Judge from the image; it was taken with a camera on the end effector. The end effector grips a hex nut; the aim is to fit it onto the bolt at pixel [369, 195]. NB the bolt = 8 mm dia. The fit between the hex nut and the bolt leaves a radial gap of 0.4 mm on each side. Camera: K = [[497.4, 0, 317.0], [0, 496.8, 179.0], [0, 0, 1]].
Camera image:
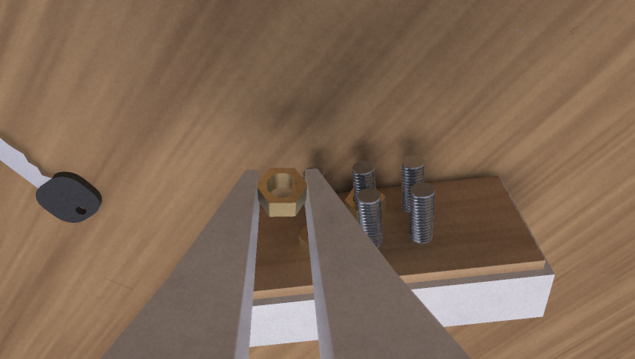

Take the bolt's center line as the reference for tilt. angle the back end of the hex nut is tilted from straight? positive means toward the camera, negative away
+13°

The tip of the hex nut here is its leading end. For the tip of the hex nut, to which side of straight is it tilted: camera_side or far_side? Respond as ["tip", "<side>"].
["tip", "far_side"]

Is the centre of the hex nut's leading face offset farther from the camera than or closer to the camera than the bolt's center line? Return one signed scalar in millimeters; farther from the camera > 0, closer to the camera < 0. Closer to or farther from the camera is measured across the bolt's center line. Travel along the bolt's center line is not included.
-9

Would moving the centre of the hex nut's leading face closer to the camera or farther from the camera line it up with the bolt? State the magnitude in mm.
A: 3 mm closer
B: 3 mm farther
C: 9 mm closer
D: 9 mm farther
D

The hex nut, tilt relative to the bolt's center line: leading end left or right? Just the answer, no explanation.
Left

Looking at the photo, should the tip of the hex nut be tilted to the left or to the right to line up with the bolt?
To the right.

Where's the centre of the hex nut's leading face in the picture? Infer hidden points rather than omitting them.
(282, 199)

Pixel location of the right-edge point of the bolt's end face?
(380, 193)

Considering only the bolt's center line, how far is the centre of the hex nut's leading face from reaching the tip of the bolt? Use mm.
10 mm

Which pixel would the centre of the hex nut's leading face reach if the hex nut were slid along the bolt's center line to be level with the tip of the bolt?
(286, 223)

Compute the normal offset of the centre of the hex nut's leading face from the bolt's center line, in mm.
28 mm
